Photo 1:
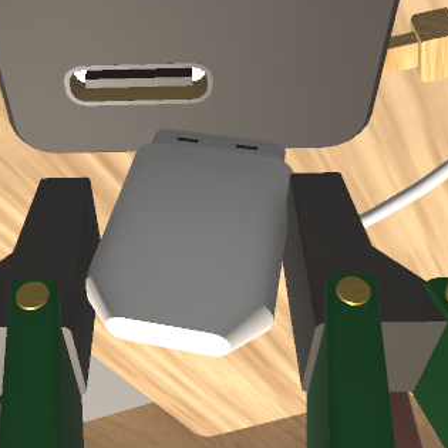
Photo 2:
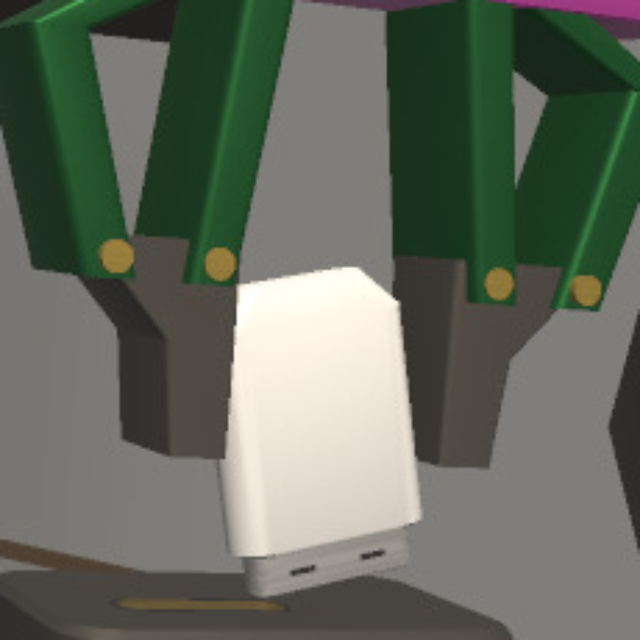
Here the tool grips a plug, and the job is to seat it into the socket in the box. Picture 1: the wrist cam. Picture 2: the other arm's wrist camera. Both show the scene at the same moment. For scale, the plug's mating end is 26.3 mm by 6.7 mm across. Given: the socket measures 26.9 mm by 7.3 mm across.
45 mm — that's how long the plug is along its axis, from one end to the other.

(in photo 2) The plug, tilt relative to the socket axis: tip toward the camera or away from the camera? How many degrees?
away, 6 degrees
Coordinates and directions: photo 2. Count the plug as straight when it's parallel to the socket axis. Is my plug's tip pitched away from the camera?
Yes.
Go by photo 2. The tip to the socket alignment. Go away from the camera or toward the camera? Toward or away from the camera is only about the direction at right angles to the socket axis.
away
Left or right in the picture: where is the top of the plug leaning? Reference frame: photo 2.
Left
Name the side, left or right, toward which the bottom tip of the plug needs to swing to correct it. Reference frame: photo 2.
left
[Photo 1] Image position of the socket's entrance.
(138, 84)
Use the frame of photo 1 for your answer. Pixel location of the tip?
(219, 147)
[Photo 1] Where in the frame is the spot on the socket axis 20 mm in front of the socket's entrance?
(133, 152)
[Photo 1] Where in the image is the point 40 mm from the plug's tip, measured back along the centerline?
(174, 309)
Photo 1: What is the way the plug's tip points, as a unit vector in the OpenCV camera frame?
[0.23, -0.72, 0.65]
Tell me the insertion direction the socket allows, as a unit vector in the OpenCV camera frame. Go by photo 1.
[0.01, -0.73, 0.68]
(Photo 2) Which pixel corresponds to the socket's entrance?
(201, 605)
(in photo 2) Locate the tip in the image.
(330, 577)
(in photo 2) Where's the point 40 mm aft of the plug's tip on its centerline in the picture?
(299, 313)
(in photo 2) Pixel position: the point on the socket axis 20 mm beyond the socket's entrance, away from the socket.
(212, 475)
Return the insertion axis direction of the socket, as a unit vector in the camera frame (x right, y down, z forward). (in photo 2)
[-0.08, 0.99, 0.07]
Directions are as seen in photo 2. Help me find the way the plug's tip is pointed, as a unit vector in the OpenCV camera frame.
[0.13, 0.98, 0.15]
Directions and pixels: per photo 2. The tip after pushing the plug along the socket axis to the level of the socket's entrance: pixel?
(326, 621)
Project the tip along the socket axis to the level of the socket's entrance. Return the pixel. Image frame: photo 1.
(217, 126)
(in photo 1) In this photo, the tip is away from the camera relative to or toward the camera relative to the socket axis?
away
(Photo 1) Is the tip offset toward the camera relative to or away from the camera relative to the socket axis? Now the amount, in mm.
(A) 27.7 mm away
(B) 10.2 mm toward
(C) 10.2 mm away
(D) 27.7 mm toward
C
